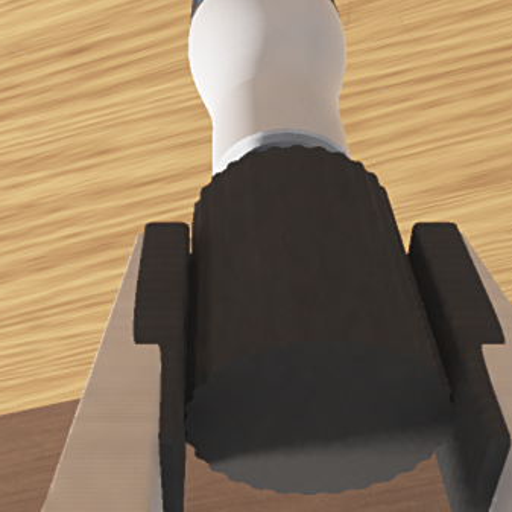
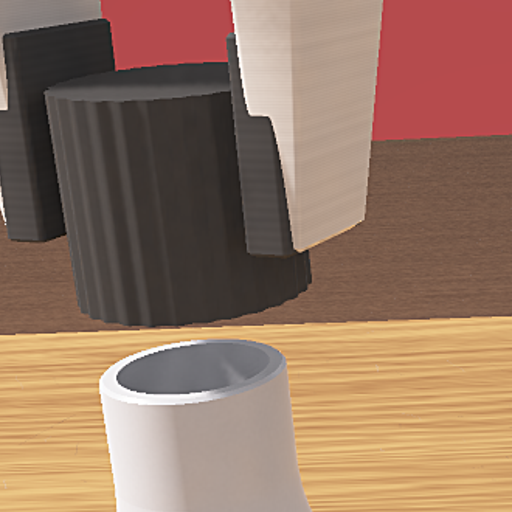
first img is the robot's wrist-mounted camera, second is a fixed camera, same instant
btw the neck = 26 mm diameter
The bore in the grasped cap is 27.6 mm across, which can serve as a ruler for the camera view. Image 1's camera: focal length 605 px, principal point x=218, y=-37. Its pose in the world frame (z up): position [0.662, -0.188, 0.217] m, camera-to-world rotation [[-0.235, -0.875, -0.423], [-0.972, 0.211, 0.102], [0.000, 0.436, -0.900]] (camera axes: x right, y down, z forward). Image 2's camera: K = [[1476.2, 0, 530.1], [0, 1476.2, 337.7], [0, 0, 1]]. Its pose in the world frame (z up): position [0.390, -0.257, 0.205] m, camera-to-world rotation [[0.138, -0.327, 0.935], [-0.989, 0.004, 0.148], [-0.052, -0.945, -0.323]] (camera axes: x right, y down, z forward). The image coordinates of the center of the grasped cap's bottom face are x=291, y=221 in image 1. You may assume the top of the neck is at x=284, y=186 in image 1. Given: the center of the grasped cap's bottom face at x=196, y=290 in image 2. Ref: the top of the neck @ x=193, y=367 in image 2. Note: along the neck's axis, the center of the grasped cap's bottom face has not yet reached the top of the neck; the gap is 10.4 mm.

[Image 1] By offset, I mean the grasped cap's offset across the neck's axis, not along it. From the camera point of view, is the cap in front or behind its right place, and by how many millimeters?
In front, 3.2 mm
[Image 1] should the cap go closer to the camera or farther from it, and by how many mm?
farther from the camera, 3.2 mm
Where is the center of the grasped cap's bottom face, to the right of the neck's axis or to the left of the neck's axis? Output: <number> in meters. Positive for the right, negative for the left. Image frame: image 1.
0.0004
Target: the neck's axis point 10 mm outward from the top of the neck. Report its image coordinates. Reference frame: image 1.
x=290, y=232
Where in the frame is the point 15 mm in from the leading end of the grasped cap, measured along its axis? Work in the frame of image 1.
x=302, y=308
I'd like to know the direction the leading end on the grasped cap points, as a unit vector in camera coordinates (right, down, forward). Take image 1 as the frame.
[0.00, -0.44, 0.90]
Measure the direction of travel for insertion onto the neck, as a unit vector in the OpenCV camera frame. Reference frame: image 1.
[0.00, -0.44, 0.90]
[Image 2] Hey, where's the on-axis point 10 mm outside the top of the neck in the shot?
x=184, y=300
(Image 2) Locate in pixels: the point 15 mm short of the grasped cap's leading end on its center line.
x=183, y=186
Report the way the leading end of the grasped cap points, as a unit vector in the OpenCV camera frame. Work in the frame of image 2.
[0.05, 0.95, 0.32]
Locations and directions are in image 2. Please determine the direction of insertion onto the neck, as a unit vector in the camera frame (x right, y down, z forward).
[0.05, 0.95, 0.32]
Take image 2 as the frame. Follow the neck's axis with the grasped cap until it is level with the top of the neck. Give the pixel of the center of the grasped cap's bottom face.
x=205, y=360
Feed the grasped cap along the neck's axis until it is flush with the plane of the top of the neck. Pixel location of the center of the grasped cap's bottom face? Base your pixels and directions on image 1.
x=284, y=173
